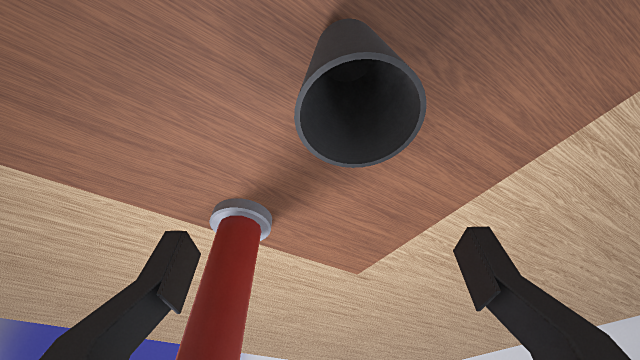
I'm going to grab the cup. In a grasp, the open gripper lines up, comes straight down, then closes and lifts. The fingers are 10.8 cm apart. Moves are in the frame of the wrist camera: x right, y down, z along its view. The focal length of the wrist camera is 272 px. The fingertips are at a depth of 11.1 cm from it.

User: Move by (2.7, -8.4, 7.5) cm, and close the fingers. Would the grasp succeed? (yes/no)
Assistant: yes

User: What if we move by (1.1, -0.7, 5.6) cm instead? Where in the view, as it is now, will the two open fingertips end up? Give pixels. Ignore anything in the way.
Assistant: (254, 209) and (430, 207)

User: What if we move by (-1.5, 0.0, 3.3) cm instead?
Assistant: (194, 228) and (398, 225)

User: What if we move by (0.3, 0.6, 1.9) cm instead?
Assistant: (219, 244) and (445, 241)
